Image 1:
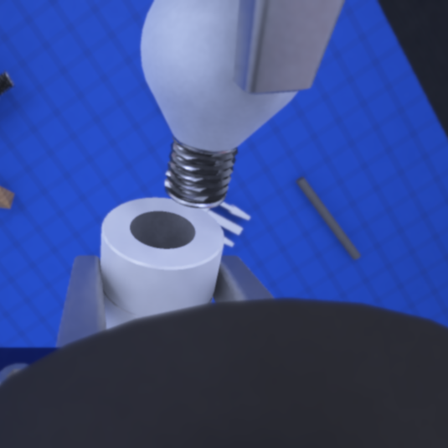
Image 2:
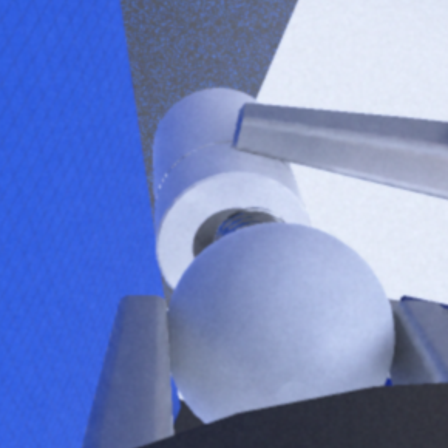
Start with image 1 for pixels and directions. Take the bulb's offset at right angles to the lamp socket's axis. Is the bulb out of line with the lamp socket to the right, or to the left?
right
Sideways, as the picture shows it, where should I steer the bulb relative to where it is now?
Further left
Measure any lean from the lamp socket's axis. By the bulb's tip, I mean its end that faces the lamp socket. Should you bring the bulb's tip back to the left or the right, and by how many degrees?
The right, 3°
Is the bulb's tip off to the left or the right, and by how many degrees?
The left, 3°
